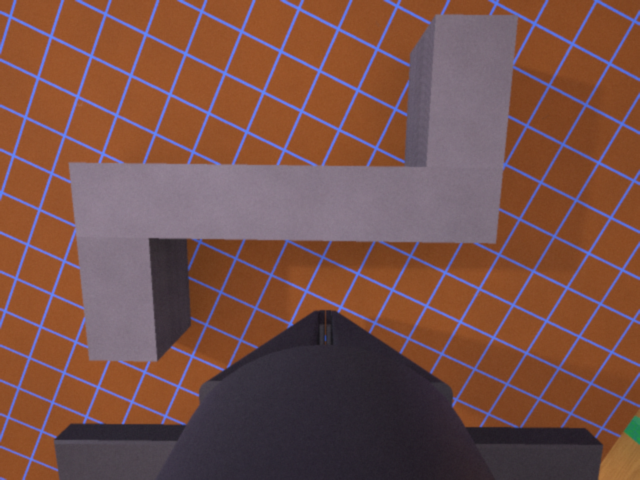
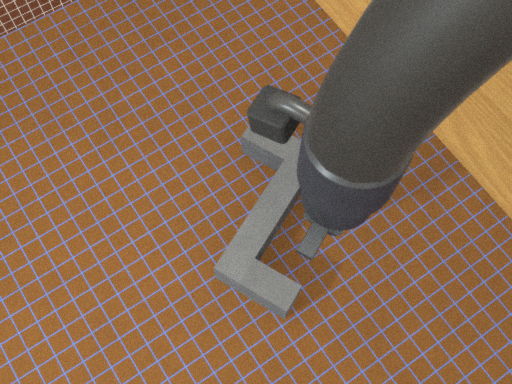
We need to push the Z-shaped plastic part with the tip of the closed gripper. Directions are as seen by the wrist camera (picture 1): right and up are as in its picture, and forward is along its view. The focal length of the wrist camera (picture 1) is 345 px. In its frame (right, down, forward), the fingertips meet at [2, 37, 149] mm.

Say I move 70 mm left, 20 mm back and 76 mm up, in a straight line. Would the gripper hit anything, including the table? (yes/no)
yes
